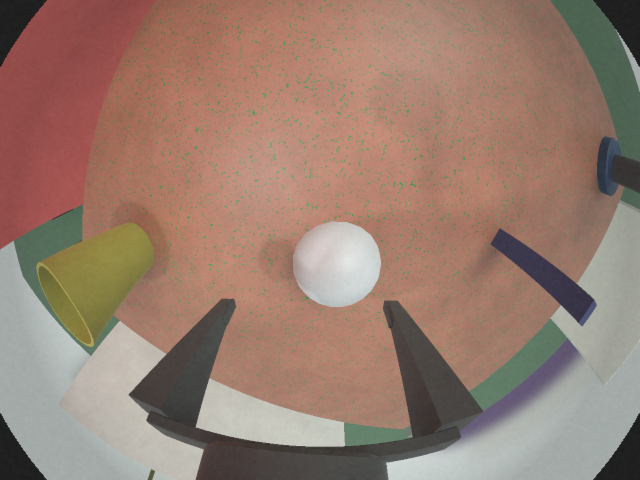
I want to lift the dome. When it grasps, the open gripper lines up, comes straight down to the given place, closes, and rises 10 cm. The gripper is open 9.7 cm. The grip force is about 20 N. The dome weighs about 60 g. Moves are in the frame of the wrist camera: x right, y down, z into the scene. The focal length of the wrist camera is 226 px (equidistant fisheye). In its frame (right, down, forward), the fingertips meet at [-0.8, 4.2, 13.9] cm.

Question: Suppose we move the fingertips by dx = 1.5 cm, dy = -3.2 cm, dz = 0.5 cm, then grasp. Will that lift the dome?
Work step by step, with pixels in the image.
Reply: Open fingertips: [256, 254] and [403, 254]
Their height above the table: 3.5 cm
Way in: clear.
Between the pads: nothing. They close 0.7 cm short of it.
Answer: No

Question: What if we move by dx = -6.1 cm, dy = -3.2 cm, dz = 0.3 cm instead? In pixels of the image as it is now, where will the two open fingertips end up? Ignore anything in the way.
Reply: [165, 252] and [288, 254]

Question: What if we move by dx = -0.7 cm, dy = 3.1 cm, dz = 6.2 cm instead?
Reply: [253, 316] and [356, 317]

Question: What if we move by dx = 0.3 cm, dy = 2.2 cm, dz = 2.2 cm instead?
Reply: [250, 322] and [377, 324]

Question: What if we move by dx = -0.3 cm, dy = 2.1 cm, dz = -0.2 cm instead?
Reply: [233, 331] and [378, 334]
